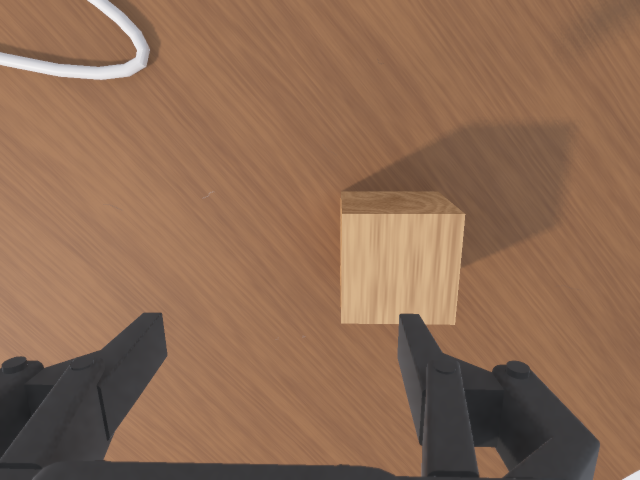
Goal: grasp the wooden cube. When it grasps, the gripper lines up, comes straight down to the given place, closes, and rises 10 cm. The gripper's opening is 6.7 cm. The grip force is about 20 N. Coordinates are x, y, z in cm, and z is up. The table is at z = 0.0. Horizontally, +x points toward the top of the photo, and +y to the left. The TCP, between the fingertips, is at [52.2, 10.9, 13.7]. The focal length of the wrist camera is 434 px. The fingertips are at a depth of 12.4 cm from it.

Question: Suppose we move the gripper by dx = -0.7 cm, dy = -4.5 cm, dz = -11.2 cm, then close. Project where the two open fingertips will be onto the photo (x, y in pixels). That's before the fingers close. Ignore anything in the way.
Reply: [327, 243] and [453, 243]

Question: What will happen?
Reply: It's held firmly, and lifts cleanly.

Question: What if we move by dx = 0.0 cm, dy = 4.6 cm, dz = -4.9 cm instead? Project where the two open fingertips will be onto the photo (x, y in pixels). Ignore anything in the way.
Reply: [98, 271] and [265, 271]

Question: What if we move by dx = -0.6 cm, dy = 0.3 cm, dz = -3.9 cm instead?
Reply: [197, 298] and [375, 299]
